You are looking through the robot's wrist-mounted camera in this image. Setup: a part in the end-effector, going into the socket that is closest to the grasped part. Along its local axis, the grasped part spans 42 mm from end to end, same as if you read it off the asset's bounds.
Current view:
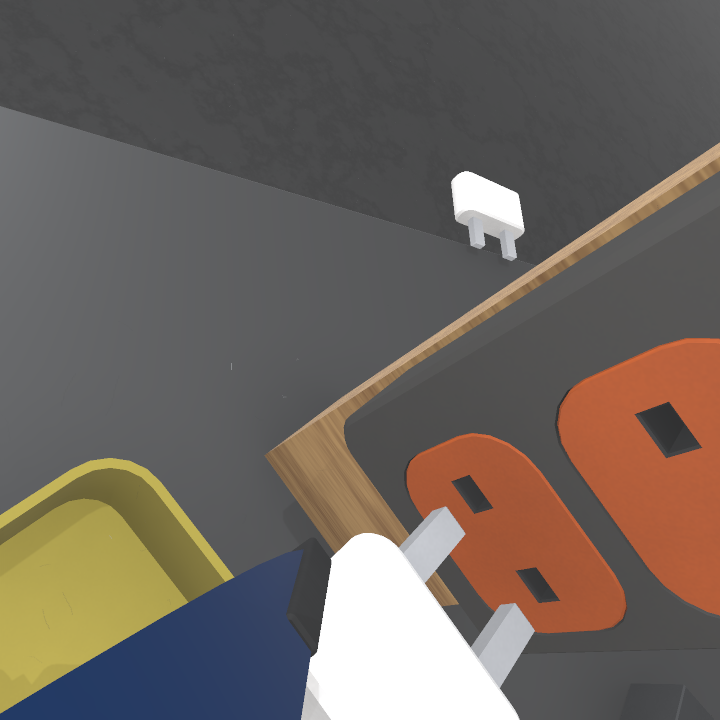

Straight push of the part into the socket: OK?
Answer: Yes. It's lined up and straight, so guide it straight in.
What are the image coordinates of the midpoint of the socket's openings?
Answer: [504, 540]
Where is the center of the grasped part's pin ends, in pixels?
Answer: [484, 568]
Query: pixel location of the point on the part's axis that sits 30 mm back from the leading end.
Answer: [389, 693]
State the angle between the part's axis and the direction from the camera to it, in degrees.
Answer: 54°
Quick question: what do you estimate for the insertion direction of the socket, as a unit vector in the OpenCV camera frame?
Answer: [0.62, -0.45, 0.64]
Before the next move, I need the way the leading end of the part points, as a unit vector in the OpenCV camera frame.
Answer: [0.62, -0.44, 0.65]
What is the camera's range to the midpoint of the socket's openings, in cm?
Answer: 13.1 cm
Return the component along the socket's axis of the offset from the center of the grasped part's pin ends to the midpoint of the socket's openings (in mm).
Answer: 8.2 mm
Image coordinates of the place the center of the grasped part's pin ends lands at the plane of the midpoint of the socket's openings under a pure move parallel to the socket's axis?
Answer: [505, 540]
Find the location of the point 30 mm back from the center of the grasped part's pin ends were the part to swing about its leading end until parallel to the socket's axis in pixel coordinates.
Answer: [389, 693]
